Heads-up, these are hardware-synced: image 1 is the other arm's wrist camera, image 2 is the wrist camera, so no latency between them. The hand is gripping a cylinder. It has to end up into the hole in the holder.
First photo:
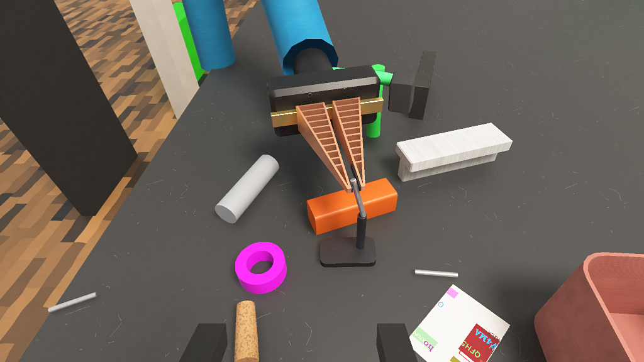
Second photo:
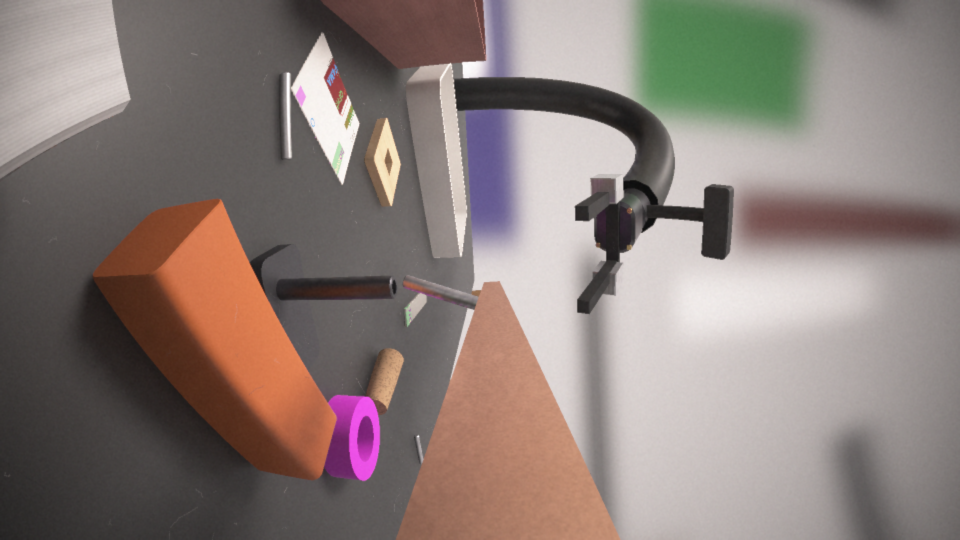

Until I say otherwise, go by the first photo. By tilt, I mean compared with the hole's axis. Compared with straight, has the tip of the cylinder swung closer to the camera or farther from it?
closer

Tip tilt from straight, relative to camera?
11° toward the camera.

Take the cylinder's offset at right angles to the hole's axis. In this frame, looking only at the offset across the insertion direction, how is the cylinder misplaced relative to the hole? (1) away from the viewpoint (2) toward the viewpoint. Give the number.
2

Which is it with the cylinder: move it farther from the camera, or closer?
Move it farther from the camera, 3.4 mm.

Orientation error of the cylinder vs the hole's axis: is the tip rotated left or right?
right

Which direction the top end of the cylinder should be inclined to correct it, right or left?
It should be inclined to the right.

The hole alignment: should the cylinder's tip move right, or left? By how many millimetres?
1.3 mm left

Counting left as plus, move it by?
1.3 mm

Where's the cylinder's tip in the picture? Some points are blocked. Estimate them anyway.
(363, 215)

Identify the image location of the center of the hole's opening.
(362, 215)

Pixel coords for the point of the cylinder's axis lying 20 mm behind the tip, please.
(358, 197)

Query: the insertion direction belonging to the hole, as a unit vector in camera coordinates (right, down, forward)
[0.04, 0.72, 0.69]

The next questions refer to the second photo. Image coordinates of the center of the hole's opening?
(394, 287)

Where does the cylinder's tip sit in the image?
(404, 281)

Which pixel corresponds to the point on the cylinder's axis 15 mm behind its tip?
(444, 293)

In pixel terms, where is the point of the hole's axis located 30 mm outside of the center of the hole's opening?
(482, 284)

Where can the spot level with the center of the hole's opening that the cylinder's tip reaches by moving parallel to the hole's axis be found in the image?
(396, 281)

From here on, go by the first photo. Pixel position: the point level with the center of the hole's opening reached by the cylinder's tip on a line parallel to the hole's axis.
(363, 218)
